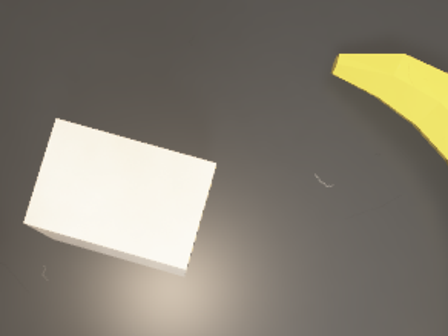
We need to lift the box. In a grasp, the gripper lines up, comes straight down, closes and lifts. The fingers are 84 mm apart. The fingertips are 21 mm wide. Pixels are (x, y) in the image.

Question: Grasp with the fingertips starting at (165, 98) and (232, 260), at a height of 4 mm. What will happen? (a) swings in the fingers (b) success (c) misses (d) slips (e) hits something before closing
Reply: d
